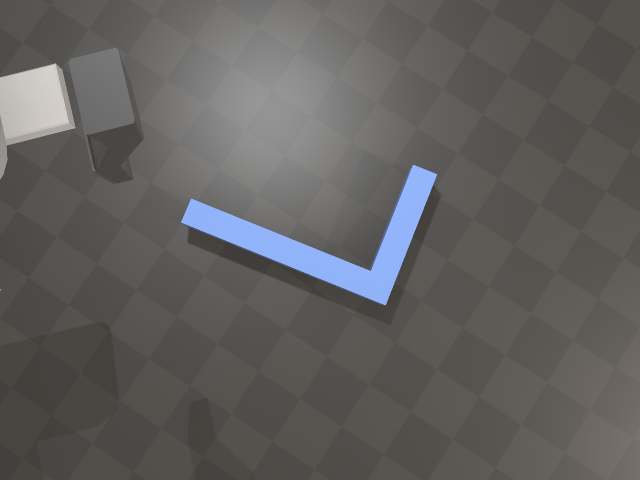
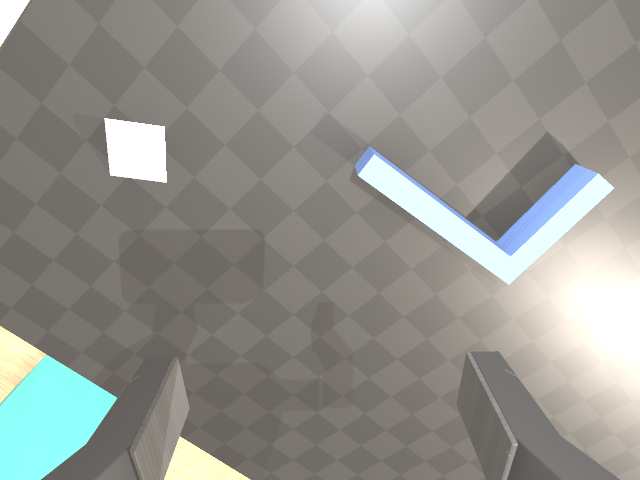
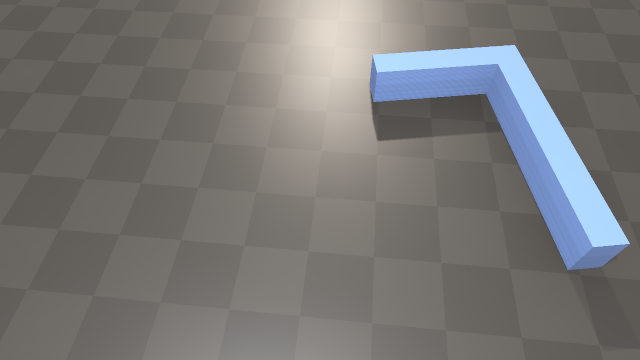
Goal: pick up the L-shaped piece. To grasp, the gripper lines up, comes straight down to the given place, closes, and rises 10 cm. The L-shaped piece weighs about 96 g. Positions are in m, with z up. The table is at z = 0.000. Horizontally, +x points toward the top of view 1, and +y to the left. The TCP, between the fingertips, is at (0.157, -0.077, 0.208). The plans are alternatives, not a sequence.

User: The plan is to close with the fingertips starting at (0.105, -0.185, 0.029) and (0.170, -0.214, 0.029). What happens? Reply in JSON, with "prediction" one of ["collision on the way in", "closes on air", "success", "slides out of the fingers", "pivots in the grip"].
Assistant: {"prediction": "closes on air"}

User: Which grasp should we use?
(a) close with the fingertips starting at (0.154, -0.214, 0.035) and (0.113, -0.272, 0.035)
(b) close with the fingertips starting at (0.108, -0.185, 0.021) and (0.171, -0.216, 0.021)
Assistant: (b)

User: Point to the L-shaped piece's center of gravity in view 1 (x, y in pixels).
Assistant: (327, 243)

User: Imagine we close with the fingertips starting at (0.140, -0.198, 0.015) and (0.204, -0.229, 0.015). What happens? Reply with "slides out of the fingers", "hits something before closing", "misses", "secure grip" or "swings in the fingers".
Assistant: hits something before closing

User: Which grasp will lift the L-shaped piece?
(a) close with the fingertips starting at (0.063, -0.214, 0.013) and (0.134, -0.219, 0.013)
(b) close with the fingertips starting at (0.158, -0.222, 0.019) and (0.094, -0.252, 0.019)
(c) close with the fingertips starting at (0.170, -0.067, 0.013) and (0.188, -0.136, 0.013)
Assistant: (b)

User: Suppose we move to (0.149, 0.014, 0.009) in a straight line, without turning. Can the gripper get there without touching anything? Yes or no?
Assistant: No

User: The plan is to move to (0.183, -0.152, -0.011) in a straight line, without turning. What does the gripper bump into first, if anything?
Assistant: The L-shaped piece

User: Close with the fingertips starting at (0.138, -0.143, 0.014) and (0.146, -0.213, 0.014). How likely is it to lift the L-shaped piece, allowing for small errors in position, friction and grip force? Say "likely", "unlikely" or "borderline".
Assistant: borderline
